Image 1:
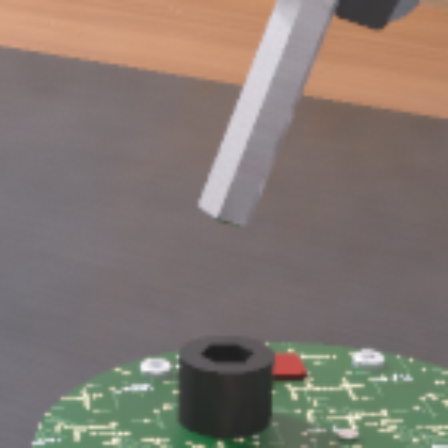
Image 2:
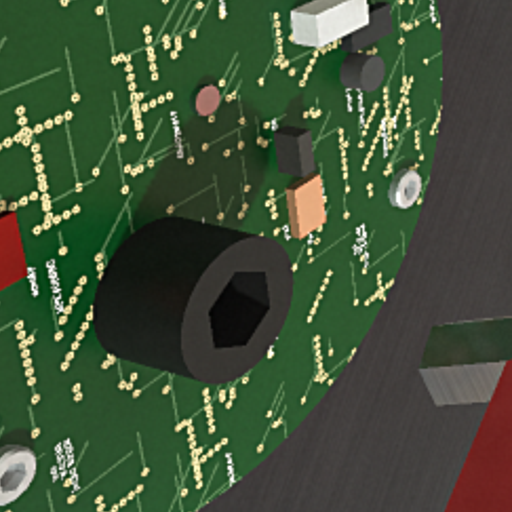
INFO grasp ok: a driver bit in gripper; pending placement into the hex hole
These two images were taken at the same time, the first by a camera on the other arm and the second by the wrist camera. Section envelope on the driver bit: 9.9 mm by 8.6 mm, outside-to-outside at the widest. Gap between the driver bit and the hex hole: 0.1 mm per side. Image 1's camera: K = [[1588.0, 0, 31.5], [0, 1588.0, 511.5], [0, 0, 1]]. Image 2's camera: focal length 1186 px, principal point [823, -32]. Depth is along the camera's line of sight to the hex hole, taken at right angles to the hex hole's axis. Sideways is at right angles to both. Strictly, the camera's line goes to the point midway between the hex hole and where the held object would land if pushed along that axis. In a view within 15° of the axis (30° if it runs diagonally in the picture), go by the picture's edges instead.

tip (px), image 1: [222, 216]
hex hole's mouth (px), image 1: [226, 353]
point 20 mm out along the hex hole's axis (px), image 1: [232, 247]
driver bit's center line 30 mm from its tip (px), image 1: [290, 46]
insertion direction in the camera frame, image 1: [0.01, 0.88, 0.48]
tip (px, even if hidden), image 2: [445, 362]
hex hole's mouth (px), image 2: [240, 309]
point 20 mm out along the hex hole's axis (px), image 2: [381, 345]
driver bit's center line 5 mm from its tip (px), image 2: [479, 359]
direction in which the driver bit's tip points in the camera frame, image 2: [-0.91, 0.20, 0.37]
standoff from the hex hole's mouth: 26.5 mm
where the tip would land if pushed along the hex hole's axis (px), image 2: [258, 314]
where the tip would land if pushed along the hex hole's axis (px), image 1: [216, 359]
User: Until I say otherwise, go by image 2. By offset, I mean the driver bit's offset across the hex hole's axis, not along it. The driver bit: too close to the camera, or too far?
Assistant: Too far
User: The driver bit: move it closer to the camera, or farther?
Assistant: Closer
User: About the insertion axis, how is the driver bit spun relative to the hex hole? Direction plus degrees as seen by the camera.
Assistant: CCW 4°
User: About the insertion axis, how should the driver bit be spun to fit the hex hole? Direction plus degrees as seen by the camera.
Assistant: CW 4°
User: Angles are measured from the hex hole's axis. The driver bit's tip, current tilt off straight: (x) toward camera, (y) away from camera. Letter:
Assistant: y
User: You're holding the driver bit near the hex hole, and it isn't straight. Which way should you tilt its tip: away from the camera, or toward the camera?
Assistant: toward
